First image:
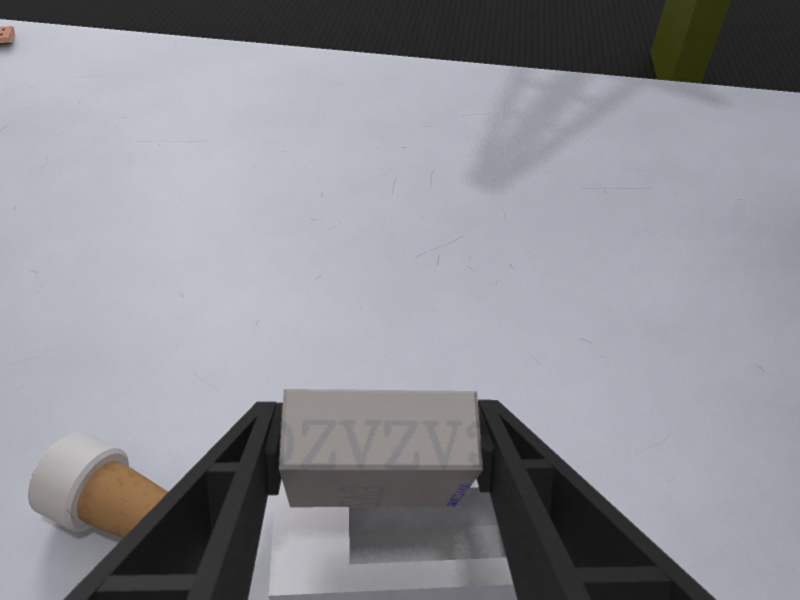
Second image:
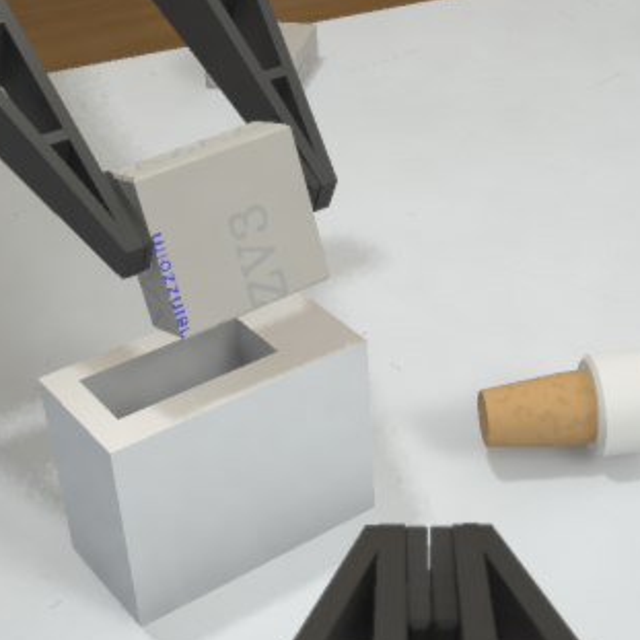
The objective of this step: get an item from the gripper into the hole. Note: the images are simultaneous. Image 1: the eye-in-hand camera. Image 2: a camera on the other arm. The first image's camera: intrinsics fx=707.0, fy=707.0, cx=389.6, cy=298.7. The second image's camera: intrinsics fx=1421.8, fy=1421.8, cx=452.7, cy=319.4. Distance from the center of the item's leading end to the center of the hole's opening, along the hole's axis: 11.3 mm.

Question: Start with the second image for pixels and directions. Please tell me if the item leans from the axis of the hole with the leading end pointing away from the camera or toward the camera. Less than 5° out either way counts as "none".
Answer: toward
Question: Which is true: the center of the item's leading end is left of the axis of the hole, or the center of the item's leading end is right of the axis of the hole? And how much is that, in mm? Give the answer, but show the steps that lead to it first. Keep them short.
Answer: Leading end at [243, 303], hole at [179, 365]
Gap along the axis ≈ 11.3 mm
Pushed straight in, it lands at [248, 354]
Its miss has a component of 69.8 px right
Scale that way ≈ 5.38 px/mm
Offset = 69.8 / 5.38 = 13.0 mm
=> right, 13.0 mm
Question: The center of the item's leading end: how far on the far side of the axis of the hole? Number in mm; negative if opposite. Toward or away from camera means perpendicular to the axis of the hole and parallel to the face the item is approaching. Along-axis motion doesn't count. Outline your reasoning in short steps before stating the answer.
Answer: The second image: leading end at [243, 303], hole at [179, 365]
The first image: leading end at [372, 473], hole at [433, 523]
Let g be the gap along the axis, d the offset away from the second image's camera, and s the offset to the right in the second image
s ≈ 13.0 mm
In the second image it looks 9.7 mm out along the axis: 0.83 g + 0.56 d - 0.02 s = 9.7
In the first image it looks 7.2 mm out along the axis: 0.47 g - 0.86 d + 0.21 s = 7.2
Solving: g = 11.3 mm, d = 1.0 mm
=> 1.0
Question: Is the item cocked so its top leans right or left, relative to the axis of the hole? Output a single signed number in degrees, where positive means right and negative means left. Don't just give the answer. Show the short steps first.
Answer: Leading end at [243, 303]
30 mm back along its center line: [198, 148]
If it were straight, that would be at [228, 158]
The difference has a component of 28.4 px left
At about 5.76 px/mm, that's 28.4 / 5.76 = 4.9 mm
Its top leans asin(4.9 / 30) = 9° that way, so its leading end points right
=> -9
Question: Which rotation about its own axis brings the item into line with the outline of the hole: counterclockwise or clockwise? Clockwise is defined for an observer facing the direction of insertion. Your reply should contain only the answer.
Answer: counterclockwise
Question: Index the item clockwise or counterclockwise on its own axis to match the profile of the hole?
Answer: counterclockwise
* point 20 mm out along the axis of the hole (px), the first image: [440, 469]
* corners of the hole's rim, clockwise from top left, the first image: [348, 492], [509, 486], [523, 556], [349, 564]
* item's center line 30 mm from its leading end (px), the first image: [381, 428]
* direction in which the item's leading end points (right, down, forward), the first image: [-0.07, 0.46, 0.89]
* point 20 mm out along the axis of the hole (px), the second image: [167, 274]
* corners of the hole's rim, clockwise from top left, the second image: [78, 380], [235, 316], [278, 351], [118, 419]
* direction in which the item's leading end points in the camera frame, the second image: [0.22, 0.92, 0.34]
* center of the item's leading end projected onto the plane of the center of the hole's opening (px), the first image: [372, 503]
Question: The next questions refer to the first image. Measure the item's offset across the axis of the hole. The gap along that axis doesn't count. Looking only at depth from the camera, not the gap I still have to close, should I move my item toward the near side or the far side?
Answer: Toward the near side.
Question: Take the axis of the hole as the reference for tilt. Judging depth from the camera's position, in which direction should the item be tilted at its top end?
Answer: Away from the camera's position
